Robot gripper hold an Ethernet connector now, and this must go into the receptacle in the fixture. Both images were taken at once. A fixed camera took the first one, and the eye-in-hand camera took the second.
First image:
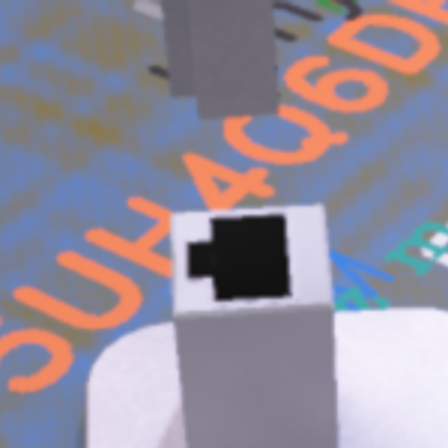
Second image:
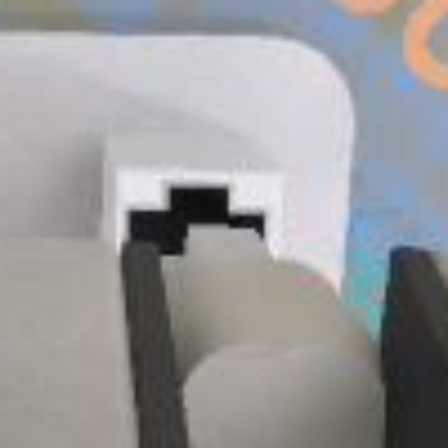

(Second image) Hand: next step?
It's lined up and straight, so slide it straight in.
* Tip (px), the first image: (236, 77)
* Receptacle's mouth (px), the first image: (250, 257)
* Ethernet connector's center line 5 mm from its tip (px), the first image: (232, 25)
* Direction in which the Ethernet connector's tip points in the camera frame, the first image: [0.02, 0.65, 0.76]
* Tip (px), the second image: (216, 297)
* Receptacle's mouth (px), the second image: (195, 250)
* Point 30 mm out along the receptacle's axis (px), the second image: (234, 335)
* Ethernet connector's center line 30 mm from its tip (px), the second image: (268, 410)
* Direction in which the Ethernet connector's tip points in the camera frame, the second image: [0.04, -0.31, 0.95]
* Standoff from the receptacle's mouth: 18.7 mm
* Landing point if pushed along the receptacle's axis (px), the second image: (193, 248)
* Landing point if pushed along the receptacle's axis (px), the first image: (249, 258)
